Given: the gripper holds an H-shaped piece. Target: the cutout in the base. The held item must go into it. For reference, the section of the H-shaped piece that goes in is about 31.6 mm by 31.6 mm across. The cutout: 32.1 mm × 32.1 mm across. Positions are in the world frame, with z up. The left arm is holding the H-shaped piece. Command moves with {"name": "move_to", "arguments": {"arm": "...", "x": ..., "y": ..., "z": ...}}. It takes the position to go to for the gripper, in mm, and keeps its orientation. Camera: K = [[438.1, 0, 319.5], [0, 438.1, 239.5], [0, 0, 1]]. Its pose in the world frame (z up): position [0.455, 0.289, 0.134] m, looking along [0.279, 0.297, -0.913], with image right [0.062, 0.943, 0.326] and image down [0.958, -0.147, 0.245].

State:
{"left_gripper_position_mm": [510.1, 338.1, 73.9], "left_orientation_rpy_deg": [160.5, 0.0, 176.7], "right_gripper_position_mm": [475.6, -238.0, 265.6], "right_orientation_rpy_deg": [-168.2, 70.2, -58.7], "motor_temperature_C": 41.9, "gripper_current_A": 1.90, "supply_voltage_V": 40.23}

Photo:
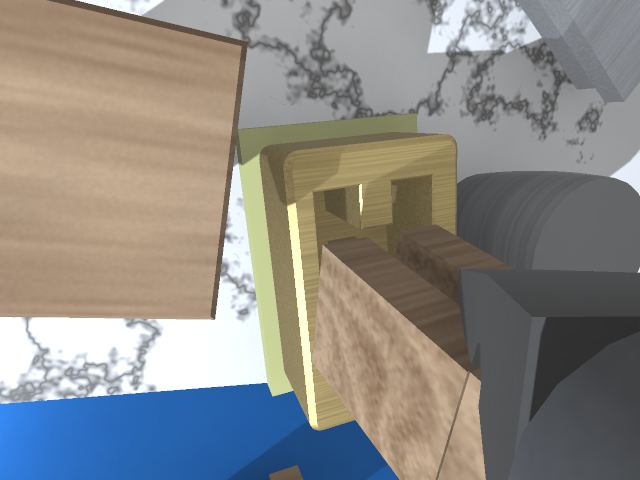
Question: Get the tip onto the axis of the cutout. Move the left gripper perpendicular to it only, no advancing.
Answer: {"name": "move_to", "arguments": {"arm": "left", "x": 501.4, "y": 343.7, "z": 73.9}}
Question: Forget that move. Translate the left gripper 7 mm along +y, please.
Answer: {"name": "move_to", "arguments": {"arm": "left", "x": 510.1, "y": 345.1, "z": 73.9}}
